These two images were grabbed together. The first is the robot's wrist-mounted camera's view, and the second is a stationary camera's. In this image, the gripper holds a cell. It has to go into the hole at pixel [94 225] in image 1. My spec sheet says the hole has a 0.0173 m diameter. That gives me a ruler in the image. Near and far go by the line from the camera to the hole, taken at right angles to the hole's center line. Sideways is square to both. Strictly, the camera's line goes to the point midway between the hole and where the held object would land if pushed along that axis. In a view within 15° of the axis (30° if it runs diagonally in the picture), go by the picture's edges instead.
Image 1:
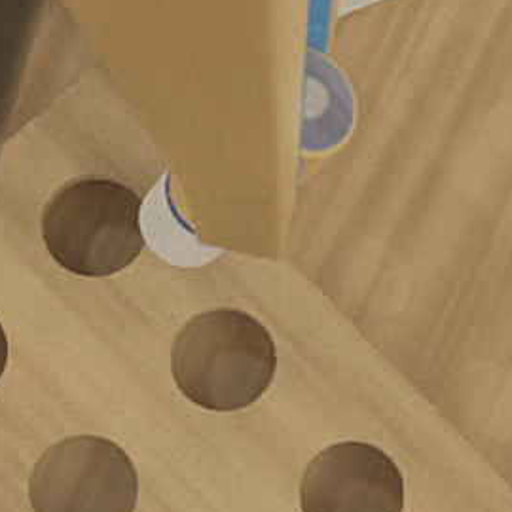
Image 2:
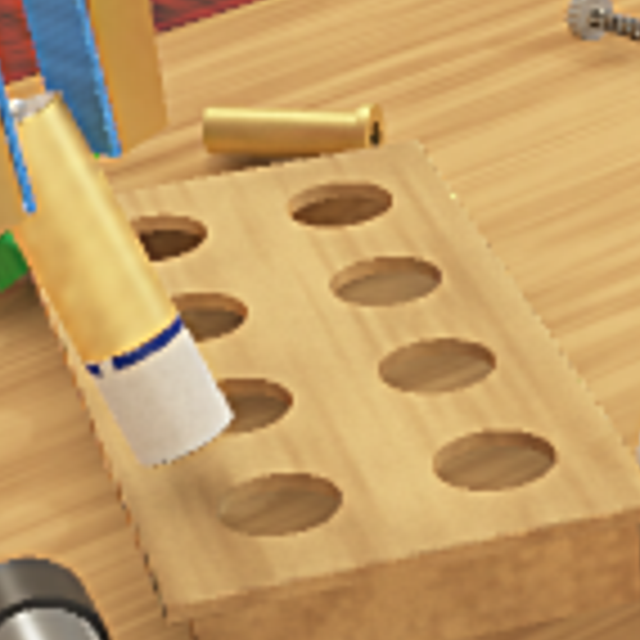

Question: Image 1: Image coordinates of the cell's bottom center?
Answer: (183, 224)

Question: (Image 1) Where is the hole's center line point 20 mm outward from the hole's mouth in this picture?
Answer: (71, 186)

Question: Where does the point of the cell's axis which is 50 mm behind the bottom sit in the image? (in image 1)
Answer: (305, 99)

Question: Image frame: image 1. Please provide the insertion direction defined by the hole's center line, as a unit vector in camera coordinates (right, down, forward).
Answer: [-0.08, 0.10, 0.99]

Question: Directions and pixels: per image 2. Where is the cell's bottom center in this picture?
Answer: (186, 440)

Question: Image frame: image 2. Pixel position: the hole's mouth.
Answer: (279, 504)

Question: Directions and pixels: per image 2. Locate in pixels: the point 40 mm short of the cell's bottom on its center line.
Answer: (46, 182)

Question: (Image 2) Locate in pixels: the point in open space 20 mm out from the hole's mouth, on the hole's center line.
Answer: (262, 373)

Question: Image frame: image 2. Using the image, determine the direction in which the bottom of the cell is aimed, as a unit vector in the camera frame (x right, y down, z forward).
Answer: [0.41, 0.84, 0.36]

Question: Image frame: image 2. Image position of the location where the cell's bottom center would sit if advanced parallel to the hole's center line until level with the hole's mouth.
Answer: (191, 480)

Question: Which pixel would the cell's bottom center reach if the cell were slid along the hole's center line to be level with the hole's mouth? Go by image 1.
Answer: (186, 235)

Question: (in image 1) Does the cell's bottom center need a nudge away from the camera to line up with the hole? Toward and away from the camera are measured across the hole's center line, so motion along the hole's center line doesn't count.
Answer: yes

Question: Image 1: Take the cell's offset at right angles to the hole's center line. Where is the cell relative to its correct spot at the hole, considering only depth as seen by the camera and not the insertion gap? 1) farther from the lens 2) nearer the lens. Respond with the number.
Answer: 2

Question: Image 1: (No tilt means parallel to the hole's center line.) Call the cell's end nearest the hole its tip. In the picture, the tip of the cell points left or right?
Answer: left

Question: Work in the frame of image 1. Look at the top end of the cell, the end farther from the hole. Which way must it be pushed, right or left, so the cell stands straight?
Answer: Left

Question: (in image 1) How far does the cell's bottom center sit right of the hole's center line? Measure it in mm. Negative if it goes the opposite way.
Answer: 13

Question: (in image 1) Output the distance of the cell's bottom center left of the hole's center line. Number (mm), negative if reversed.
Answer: -13

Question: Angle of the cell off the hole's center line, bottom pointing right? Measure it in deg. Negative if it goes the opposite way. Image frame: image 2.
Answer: 19.6

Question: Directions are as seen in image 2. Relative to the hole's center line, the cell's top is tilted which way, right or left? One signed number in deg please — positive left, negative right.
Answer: 19.6
